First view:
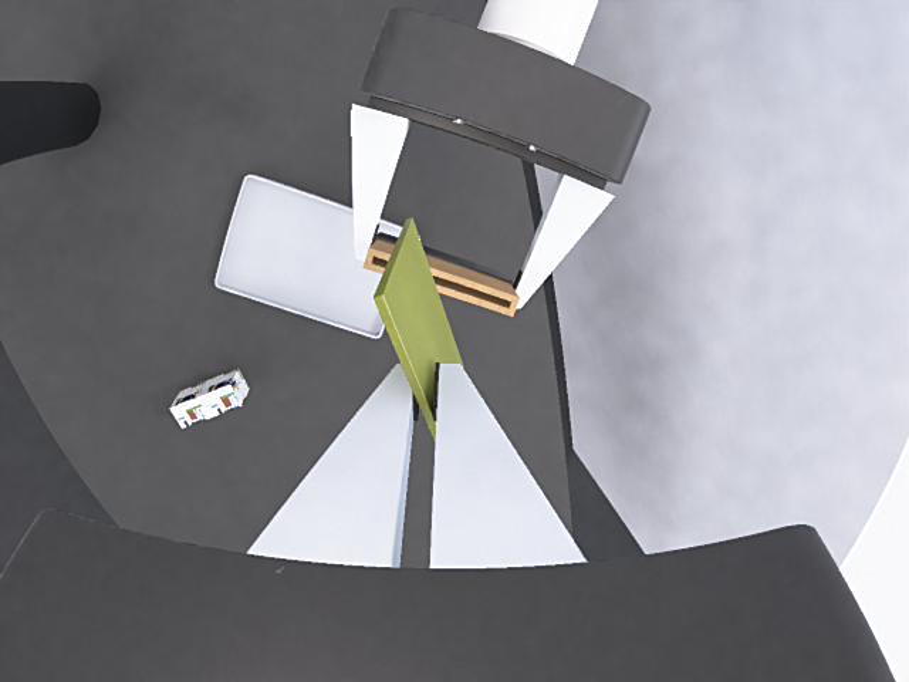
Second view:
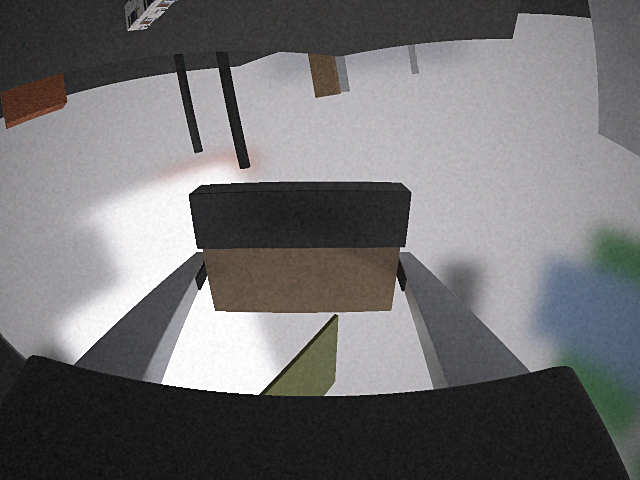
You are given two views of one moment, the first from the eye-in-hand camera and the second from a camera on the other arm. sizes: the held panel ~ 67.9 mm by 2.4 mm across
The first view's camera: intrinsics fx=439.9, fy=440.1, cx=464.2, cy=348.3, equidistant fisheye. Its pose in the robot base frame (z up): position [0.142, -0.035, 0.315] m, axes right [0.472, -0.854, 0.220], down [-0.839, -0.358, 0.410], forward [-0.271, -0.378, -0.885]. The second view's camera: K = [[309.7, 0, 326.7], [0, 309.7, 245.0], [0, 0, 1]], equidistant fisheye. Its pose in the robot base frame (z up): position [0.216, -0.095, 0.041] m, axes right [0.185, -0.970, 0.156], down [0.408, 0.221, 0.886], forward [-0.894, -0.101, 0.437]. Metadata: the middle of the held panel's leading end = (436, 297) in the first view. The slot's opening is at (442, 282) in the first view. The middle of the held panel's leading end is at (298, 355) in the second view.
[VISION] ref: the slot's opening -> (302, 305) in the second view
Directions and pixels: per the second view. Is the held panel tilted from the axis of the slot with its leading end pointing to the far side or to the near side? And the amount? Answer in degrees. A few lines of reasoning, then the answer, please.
Leading end at (298, 355)
30 mm back along its center line: (302, 385)
If it were straight, that would be at (301, 392)
The difference has a component of 6.5 px to the far side
At about 1.37 px/mm, that's 6.5 / 1.37 = 4.7 mm
Its rear end leans asin(4.7 / 30) = 9° that way, so its leading end points to the near side
=> 9 degrees to the near side

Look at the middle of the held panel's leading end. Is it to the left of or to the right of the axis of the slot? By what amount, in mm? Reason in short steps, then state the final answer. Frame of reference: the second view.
Leading end at (298, 355), slot at (302, 305)
Gap along the axis ≈ 31.0 mm
Pushed straight in, it lands at (295, 305)
Its miss has a component of 6.8 px left
Scale that way ≈ 2.32 px/mm
Offset = 6.8 / 2.32 = 2.9 mm
=> 2.9 mm left

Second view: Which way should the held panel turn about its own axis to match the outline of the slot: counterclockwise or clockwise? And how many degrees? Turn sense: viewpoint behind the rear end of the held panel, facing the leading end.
54 degrees counterclockwise

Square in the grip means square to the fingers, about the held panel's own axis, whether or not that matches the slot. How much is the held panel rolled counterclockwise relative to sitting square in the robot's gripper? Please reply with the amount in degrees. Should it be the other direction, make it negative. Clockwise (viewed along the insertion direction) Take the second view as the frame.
17

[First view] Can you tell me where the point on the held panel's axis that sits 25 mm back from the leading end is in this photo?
(434, 325)

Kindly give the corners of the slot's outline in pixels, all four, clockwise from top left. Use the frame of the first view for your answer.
(373, 256), (511, 302), (509, 308), (371, 263)

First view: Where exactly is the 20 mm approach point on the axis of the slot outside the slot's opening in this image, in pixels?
(443, 292)

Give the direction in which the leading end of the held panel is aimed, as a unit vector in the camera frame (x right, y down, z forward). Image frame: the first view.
[-0.02, -0.50, 0.86]

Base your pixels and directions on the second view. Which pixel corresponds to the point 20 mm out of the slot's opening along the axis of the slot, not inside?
(303, 339)

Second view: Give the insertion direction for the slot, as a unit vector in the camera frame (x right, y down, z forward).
[0.01, -0.90, -0.43]

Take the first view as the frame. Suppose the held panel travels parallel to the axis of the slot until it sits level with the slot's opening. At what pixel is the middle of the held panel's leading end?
(436, 280)

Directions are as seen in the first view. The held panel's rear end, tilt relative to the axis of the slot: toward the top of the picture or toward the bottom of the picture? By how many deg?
9 degrees down

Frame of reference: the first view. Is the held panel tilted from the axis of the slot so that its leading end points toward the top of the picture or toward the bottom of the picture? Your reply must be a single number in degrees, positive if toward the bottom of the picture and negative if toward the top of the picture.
-9
